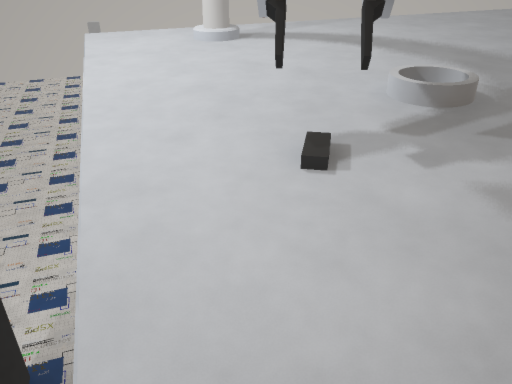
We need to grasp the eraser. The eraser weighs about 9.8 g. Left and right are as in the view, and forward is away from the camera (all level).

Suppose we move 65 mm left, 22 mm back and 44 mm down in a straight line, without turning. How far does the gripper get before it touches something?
All the way
